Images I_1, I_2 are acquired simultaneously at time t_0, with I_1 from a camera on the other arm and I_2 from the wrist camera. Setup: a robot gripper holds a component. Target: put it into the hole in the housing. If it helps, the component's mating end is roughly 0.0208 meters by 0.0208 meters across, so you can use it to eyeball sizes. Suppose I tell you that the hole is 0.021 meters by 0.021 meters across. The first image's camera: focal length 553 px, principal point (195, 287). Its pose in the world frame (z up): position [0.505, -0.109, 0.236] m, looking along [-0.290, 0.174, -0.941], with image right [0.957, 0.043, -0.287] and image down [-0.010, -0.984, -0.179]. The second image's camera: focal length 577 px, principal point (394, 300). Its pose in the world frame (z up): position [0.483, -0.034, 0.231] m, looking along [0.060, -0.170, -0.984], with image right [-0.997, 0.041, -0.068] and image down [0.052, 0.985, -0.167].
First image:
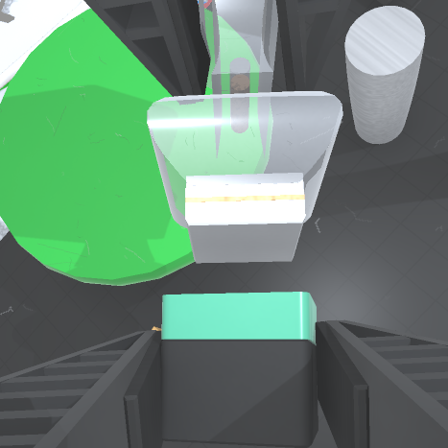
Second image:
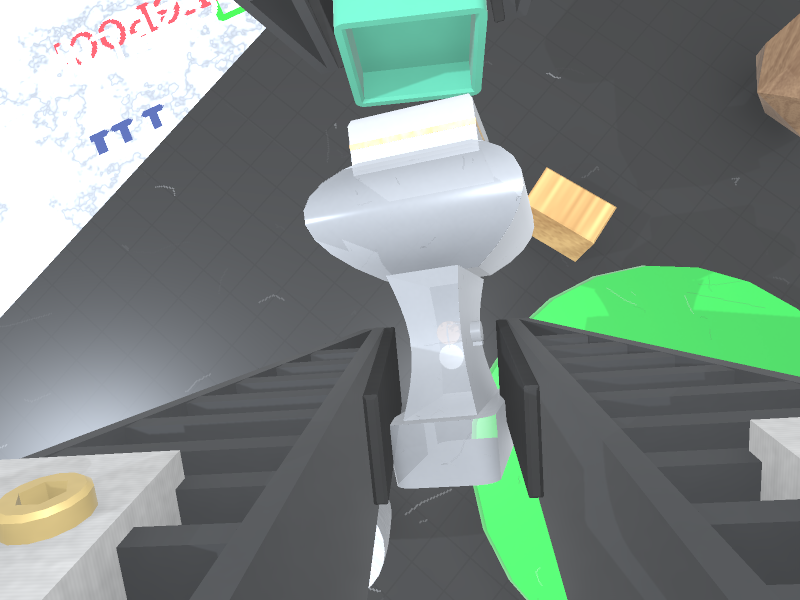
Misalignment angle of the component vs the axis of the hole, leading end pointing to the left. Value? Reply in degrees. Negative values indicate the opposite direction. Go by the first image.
-1

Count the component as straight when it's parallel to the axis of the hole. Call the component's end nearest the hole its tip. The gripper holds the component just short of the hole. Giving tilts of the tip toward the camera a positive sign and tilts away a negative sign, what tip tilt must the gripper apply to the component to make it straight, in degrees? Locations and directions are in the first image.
-9°

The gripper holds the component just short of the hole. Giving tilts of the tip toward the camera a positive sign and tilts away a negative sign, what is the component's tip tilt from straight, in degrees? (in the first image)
+9°

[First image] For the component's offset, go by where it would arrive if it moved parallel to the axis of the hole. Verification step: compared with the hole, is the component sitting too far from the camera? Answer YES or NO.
YES

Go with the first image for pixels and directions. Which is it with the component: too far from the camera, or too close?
Too far from the camera, 2 mm.

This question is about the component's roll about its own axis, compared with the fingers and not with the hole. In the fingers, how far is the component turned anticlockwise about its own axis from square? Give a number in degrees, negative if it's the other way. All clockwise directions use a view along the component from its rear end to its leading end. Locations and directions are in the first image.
+11

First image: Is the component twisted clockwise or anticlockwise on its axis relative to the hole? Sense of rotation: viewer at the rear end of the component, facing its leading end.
anticlockwise

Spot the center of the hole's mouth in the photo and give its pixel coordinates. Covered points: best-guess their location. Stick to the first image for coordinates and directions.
(244, 301)

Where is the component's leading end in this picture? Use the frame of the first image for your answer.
(244, 244)

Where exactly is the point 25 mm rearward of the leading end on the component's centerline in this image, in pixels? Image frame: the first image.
(241, 130)

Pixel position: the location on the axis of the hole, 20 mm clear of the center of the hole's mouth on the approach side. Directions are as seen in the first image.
(244, 196)

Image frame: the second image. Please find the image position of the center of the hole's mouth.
(414, 63)

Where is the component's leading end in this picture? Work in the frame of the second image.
(422, 127)

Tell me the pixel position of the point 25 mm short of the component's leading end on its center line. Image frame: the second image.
(439, 266)

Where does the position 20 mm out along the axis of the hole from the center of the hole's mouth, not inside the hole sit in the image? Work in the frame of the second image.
(421, 167)

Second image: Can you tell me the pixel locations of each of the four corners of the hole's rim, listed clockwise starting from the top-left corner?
(345, 31), (476, 16), (471, 90), (364, 101)

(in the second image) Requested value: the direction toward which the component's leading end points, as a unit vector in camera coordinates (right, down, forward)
[-0.12, -0.99, 0.07]

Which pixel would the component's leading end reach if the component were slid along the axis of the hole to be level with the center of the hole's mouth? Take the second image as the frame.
(417, 71)

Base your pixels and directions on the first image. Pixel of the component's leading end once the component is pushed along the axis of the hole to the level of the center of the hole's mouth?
(244, 303)

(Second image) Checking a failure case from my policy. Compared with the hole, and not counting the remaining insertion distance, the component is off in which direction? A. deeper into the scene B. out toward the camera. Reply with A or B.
A

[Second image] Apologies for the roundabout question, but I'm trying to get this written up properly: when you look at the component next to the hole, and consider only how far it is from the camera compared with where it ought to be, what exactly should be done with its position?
Move it closer to the camera

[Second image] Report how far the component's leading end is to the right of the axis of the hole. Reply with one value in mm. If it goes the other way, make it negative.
+1
